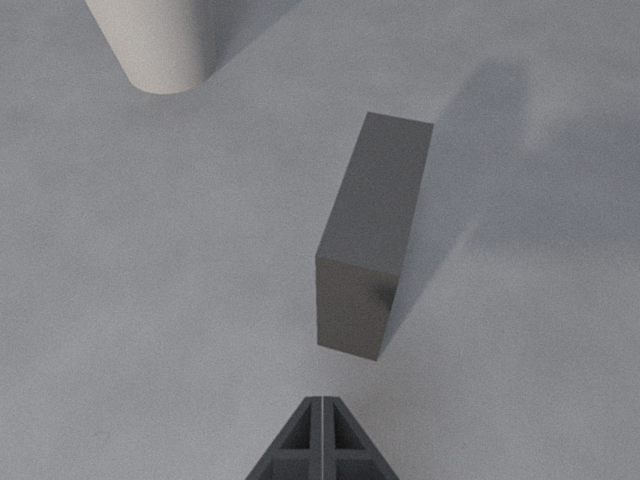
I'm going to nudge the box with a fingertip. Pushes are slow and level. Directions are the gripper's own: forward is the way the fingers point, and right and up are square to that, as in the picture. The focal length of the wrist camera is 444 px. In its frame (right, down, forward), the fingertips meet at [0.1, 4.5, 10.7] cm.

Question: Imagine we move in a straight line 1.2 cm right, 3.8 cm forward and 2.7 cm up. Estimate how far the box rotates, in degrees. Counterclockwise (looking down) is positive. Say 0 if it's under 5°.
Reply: 0

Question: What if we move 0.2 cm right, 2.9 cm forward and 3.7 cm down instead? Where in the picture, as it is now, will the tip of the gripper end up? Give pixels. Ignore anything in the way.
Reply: [327, 454]

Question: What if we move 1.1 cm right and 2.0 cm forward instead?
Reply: [361, 375]

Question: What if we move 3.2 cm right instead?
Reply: [454, 425]

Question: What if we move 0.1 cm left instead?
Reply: [316, 425]

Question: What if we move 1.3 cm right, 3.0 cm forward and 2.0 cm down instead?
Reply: [364, 407]

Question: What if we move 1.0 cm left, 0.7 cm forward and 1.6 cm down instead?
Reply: [286, 454]

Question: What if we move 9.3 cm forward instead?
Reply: [322, 273]
